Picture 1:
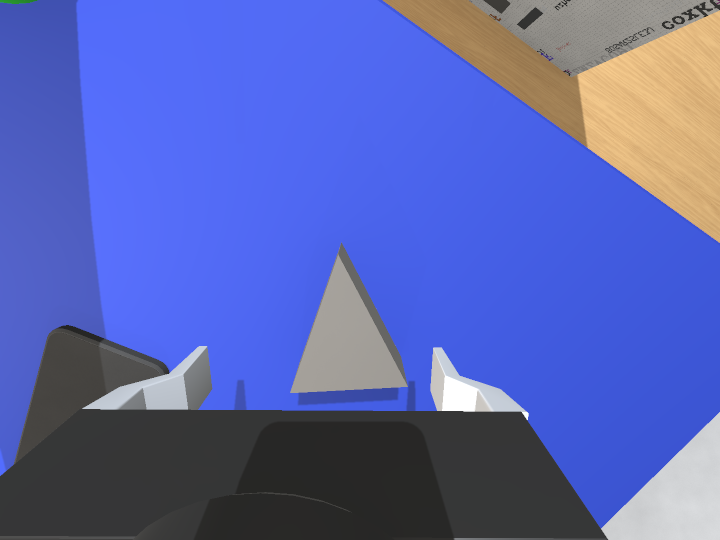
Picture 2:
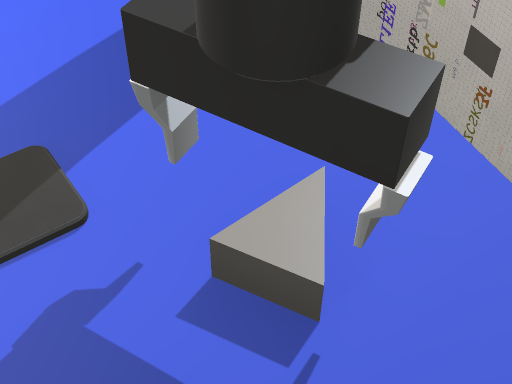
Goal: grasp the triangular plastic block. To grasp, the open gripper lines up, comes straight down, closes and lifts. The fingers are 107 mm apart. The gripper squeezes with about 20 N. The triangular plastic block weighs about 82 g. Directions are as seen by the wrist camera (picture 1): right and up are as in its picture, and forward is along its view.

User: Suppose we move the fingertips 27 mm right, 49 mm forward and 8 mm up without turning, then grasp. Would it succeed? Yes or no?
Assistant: Yes

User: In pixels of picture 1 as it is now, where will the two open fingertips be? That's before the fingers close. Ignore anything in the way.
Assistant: (286, 332) and (459, 334)

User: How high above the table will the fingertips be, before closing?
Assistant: 9 mm
